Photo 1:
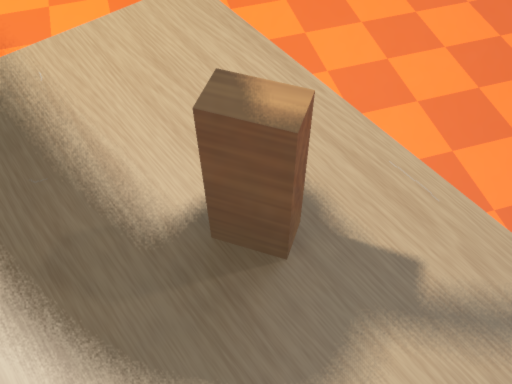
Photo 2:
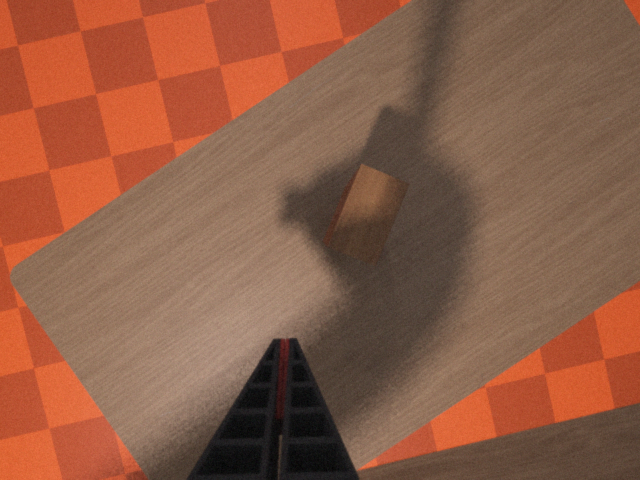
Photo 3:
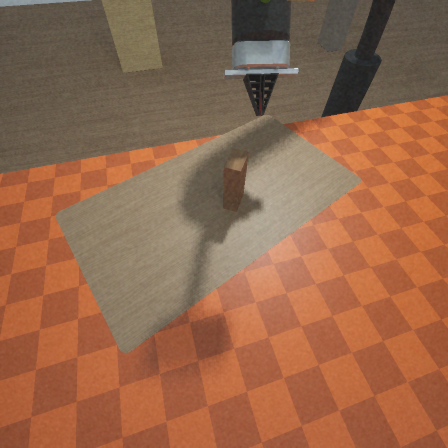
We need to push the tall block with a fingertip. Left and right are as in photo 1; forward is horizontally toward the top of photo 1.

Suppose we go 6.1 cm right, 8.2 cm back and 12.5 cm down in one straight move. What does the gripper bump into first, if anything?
The tall block
